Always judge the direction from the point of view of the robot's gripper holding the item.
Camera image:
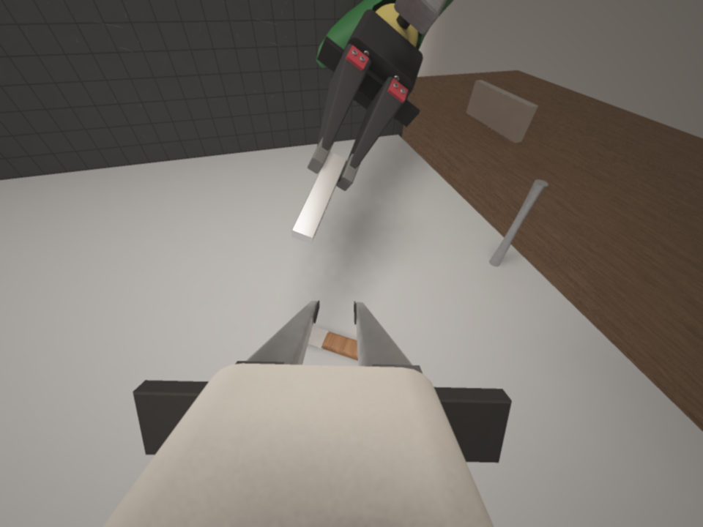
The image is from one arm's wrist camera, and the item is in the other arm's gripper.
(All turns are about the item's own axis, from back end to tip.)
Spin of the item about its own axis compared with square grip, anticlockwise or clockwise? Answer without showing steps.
clockwise
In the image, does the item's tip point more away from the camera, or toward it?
toward
